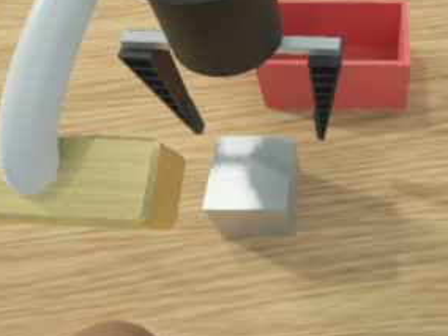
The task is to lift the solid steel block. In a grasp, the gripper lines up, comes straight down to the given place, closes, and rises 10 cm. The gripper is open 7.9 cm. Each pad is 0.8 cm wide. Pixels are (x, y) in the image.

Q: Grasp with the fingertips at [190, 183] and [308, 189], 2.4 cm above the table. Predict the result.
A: It's held firmly, and lifts cleanly.
